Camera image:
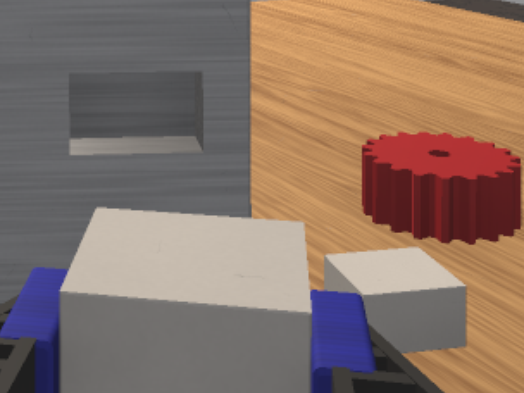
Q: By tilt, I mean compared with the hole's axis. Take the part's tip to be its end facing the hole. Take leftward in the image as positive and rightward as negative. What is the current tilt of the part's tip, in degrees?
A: -12°
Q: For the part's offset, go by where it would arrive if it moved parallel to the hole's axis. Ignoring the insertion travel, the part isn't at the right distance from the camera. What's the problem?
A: It's too close to the camera.
